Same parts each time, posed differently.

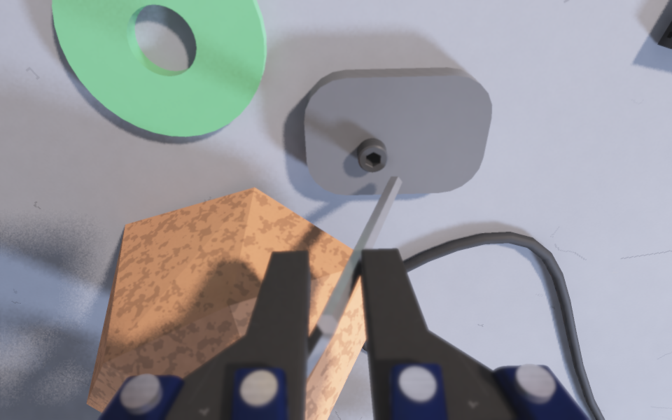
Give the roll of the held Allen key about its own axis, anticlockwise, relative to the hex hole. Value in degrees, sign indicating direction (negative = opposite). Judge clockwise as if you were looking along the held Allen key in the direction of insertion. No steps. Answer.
-21
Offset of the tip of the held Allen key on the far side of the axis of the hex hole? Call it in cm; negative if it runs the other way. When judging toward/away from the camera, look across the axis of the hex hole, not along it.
0.7
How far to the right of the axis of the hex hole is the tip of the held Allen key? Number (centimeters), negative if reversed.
0.4

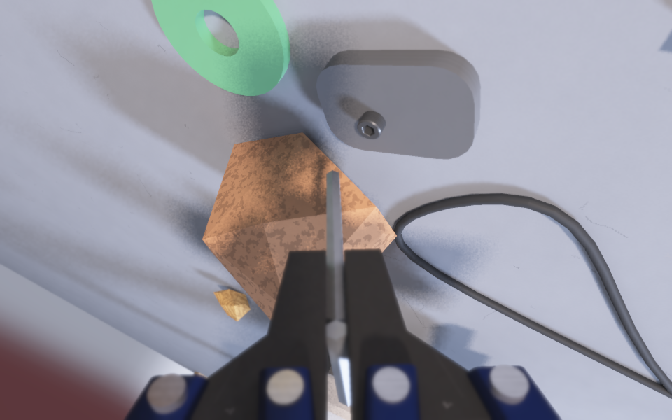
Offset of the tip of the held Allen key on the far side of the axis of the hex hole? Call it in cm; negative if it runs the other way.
-0.5
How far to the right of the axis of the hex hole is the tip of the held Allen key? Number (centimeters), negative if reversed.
-0.3
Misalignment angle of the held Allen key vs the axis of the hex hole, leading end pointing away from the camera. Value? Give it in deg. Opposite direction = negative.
28

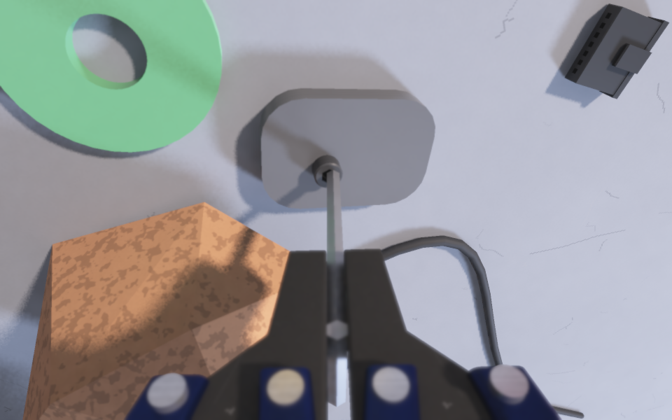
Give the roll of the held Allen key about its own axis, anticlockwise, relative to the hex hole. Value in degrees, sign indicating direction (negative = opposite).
5
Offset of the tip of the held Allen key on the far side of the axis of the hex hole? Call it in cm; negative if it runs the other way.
0.0
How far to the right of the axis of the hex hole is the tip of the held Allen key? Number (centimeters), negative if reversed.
0.1
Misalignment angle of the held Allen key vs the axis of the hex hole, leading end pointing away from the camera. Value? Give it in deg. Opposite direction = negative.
4

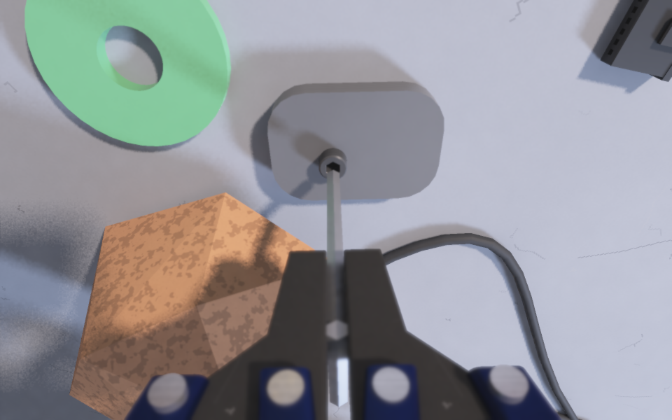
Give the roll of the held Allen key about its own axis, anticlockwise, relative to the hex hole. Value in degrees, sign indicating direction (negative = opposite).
0
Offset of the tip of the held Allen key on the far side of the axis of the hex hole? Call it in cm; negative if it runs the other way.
0.0
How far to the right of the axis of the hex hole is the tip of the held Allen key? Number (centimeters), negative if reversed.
0.0
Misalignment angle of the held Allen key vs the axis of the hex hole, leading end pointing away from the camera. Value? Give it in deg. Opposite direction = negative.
0

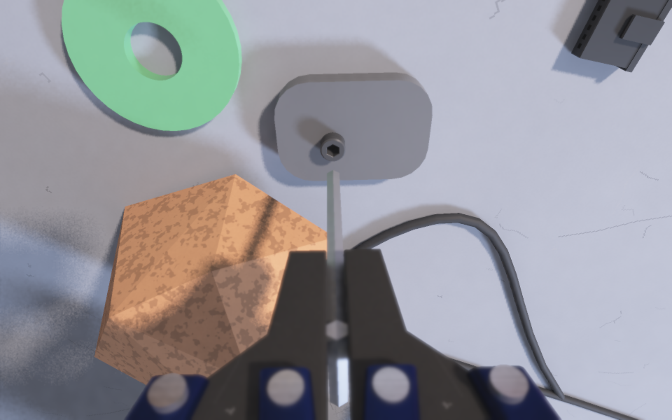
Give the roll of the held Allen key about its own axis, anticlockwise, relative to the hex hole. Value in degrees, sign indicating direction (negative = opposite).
0
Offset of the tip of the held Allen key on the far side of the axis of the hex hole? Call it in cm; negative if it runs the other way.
-0.2
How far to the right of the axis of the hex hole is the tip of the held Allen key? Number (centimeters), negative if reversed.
0.0
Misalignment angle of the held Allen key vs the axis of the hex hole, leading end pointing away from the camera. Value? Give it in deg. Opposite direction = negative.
0

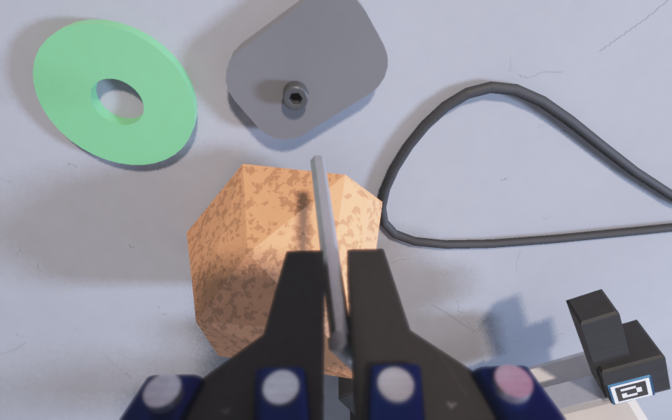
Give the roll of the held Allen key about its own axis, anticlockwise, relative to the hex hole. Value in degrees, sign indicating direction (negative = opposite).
-8
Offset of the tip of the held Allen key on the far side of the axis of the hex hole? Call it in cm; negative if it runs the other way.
0.3
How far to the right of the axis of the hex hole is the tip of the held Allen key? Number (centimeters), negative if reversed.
0.6
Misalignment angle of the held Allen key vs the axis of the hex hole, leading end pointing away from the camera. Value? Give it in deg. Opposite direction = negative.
-4

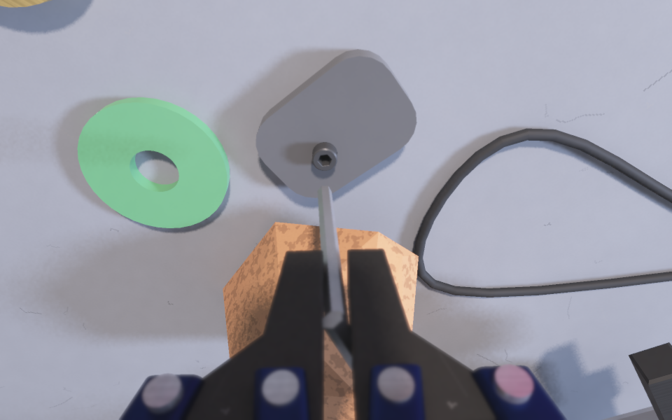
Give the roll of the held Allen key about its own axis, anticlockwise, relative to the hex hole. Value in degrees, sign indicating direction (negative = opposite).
-13
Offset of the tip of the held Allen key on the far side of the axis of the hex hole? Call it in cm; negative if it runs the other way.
0.0
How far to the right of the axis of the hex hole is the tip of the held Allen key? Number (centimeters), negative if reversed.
0.0
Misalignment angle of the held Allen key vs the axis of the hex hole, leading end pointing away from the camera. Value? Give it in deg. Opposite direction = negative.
8

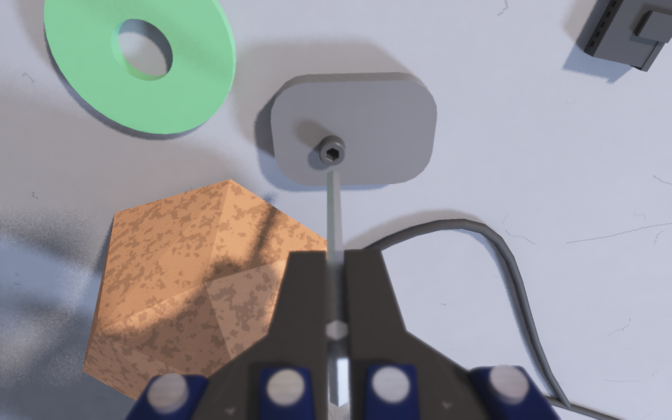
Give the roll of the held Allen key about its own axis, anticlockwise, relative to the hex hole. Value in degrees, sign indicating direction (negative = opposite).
0
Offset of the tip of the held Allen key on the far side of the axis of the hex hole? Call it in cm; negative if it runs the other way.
0.0
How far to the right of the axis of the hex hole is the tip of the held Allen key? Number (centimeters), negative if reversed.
0.0
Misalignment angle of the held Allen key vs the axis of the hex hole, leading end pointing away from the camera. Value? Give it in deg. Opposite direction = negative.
0
